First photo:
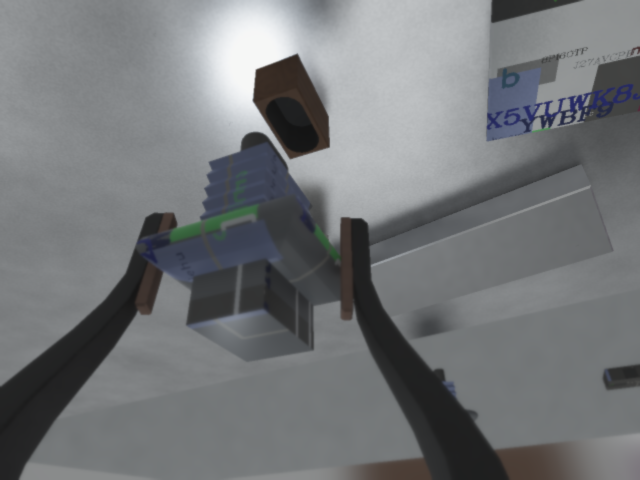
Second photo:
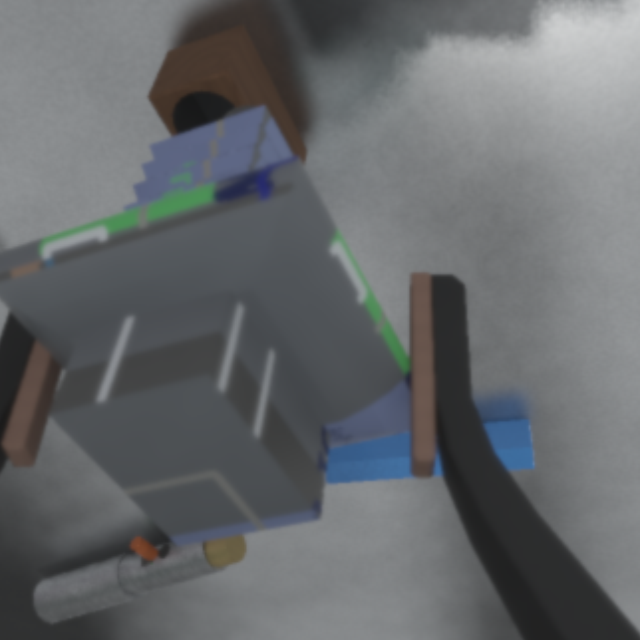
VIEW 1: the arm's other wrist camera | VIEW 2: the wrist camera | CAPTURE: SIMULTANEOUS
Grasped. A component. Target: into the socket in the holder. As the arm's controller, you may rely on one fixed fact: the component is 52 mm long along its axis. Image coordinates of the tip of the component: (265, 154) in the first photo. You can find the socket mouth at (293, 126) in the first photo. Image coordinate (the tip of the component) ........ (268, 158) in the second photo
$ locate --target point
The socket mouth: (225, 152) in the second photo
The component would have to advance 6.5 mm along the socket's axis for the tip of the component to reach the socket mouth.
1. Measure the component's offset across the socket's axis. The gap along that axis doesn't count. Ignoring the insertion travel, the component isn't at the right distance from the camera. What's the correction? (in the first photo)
Bring it closer to the camera.
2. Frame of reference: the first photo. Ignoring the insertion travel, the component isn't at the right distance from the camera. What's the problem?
It's too far from the camera.
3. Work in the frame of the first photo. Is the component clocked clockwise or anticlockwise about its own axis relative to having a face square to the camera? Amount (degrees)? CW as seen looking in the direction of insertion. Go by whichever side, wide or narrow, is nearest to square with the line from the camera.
31 degrees anticlockwise
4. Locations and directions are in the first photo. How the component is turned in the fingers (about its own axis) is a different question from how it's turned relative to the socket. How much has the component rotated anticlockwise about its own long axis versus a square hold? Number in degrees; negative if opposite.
+24
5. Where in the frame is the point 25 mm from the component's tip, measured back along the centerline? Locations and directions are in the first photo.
(261, 230)
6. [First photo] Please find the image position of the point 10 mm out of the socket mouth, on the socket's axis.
(292, 153)
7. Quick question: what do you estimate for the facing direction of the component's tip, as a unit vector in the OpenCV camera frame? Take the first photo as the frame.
[-0.02, -0.83, 0.56]
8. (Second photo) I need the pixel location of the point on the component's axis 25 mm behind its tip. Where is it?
(238, 280)
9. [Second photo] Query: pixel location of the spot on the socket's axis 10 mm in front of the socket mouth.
(212, 193)
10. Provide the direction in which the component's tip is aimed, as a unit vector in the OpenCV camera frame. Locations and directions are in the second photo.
[0.06, -0.70, 0.72]
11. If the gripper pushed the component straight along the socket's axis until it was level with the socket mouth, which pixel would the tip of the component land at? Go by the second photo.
(274, 132)
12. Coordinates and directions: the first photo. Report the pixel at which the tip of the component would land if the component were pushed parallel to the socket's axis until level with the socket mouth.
(266, 137)
